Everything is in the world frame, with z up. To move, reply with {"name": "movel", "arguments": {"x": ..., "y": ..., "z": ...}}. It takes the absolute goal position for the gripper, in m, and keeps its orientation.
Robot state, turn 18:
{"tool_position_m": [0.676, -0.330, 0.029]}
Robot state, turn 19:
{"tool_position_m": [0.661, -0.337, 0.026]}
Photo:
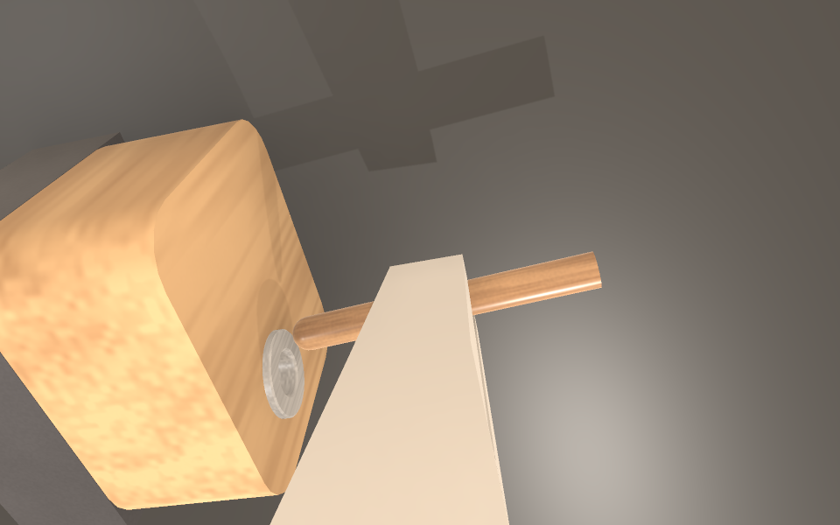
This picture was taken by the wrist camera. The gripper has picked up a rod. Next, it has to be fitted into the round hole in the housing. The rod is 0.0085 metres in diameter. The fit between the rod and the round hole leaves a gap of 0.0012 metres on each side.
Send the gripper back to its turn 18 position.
{"name": "movel", "arguments": {"x": 0.676, "y": -0.330, "z": 0.029}}
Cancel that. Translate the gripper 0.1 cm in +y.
{"name": "movel", "arguments": {"x": 0.661, "y": -0.336, "z": 0.026}}
